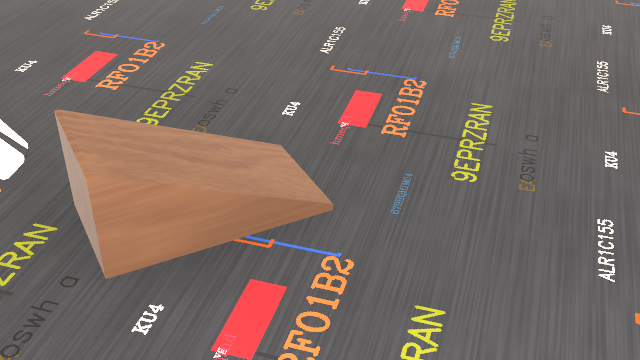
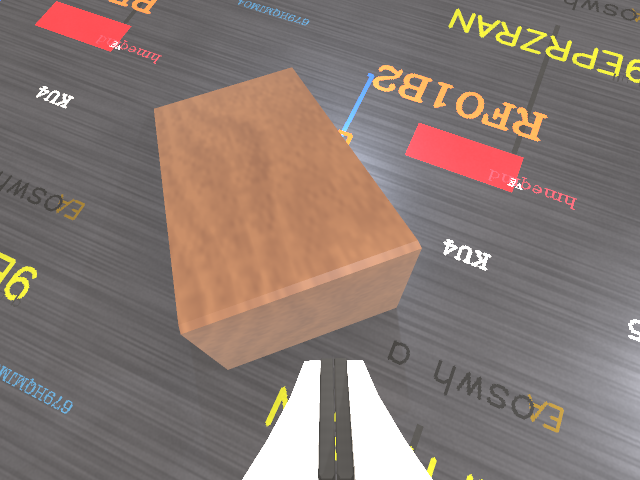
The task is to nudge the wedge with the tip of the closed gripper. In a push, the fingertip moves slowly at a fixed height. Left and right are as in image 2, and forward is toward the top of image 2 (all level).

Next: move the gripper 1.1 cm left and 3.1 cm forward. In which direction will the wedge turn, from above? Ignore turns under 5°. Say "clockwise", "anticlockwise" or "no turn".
no turn

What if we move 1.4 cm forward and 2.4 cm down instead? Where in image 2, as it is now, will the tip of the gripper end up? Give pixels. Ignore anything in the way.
(333, 335)

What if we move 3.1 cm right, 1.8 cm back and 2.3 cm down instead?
(472, 476)

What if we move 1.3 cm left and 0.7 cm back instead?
(268, 416)
